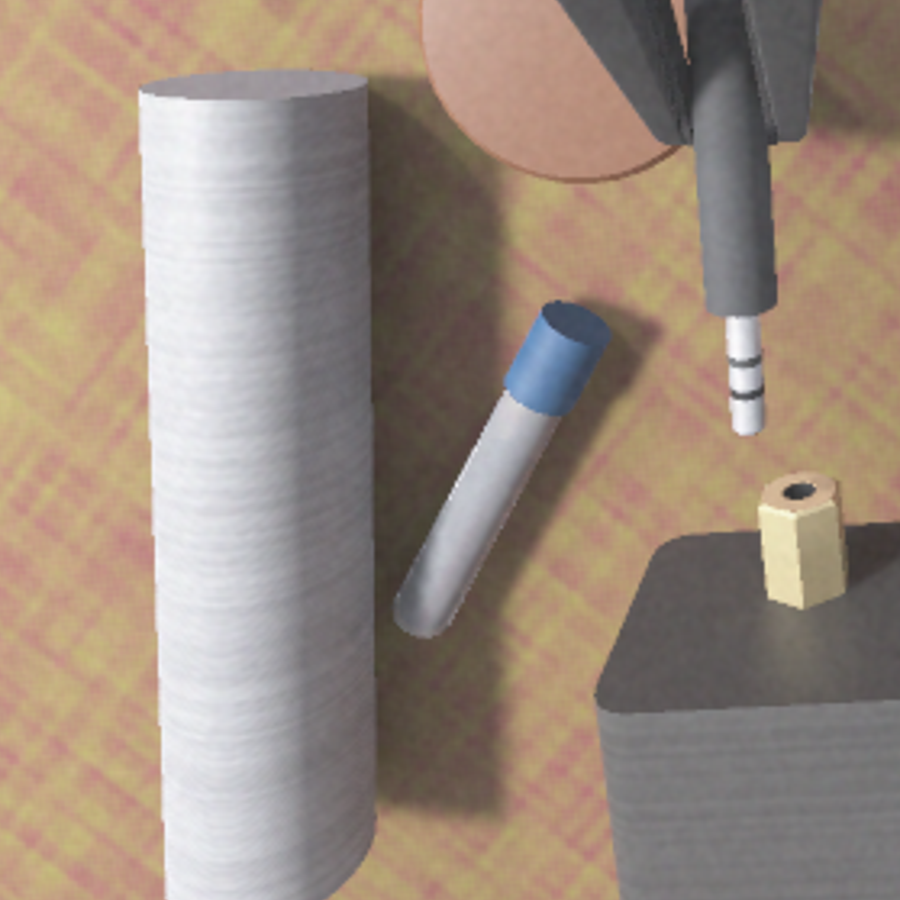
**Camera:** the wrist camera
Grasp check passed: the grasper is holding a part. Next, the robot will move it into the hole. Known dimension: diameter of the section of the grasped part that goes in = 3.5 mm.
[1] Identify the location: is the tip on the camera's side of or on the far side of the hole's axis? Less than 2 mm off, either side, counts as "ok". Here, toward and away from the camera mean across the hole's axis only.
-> Camera's side

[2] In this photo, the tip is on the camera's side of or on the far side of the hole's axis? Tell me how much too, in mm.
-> Camera's side, 4 mm

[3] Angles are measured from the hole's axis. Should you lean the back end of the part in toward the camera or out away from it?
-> away

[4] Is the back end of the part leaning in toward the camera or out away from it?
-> toward

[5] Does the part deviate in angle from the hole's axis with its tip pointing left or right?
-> Left
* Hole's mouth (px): (799, 491)
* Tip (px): (749, 429)
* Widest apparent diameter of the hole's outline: 35 px
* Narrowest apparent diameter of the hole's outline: 17 px
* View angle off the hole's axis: 62 degrees
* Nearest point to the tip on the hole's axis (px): (790, 407)
